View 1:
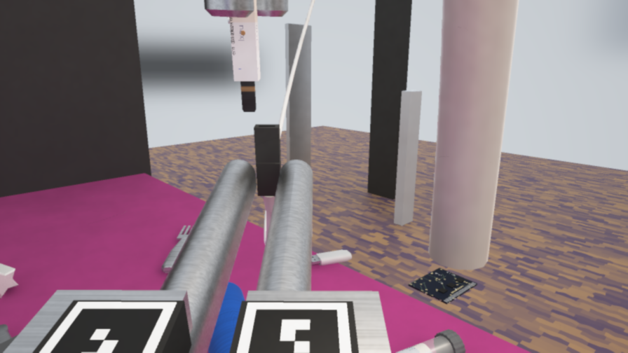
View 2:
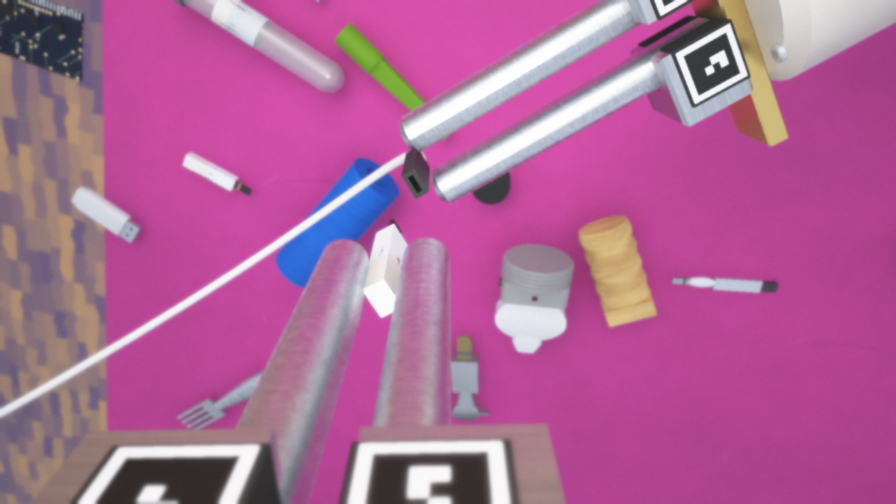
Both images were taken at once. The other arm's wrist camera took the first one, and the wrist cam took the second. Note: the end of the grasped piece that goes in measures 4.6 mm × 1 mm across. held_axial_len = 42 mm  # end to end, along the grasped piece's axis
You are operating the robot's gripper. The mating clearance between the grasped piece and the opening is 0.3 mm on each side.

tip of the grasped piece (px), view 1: [249, 111]
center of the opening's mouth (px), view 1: [266, 126]
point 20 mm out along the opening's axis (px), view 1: [264, 61]
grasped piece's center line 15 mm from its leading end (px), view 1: [246, 66]
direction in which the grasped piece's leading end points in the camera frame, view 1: [0.00, 0.92, 0.39]
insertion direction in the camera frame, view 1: [0.00, 0.92, 0.39]
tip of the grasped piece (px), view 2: [395, 225]
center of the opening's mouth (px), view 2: [415, 184]
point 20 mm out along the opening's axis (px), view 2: [411, 209]
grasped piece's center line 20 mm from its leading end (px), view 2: [390, 255]
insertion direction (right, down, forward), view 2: [-0.01, -0.42, 0.91]
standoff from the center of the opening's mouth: 2.1 mm
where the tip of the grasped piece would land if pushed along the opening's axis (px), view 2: [396, 222]
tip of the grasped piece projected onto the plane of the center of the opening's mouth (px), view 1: [249, 117]
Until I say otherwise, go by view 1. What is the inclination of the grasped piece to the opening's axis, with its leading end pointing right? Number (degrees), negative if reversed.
0
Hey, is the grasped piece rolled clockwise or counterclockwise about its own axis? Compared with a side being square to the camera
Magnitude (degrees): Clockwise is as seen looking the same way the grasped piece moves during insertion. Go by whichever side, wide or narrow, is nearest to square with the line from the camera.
Hard to tell from this view: probably between 32° clockwise and 2° counterclockwise. A closer look or another angle would help.
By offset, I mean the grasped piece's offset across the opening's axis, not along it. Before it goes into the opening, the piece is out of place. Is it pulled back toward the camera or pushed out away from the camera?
Pushed out
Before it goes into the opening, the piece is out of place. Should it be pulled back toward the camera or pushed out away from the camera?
Pulled back
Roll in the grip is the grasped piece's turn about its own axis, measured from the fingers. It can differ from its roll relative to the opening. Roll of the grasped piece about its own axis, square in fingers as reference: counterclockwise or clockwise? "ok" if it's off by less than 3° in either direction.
counterclockwise
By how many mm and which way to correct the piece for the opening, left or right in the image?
5.5 mm right
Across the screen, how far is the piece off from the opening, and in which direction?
5.5 mm to the left
